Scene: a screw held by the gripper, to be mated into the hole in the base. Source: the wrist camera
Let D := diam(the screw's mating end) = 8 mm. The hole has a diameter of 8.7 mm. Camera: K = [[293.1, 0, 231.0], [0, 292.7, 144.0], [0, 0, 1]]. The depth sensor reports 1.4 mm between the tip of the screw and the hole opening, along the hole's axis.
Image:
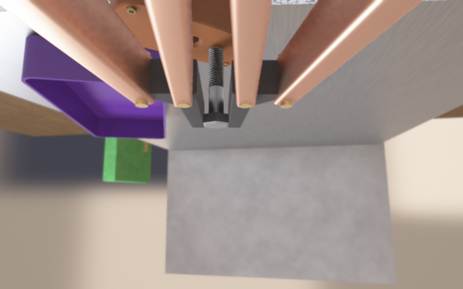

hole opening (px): [190, 41]
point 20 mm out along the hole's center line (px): [189, 79]
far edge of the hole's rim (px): [190, 46]
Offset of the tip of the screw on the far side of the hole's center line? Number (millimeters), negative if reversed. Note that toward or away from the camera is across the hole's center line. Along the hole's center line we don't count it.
5
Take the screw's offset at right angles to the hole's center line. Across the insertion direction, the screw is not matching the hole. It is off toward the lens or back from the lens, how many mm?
Back from the lens, 5 mm.
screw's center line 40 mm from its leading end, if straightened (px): [216, 125]
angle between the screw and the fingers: 92 degrees
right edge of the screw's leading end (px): [223, 50]
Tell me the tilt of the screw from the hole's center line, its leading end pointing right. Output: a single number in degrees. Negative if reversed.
0
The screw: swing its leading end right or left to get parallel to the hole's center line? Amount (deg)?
0 degrees
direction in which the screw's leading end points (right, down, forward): [-0.01, -0.99, 0.16]
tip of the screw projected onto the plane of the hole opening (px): [216, 47]
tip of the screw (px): [216, 50]
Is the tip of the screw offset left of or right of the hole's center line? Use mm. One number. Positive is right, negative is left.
13
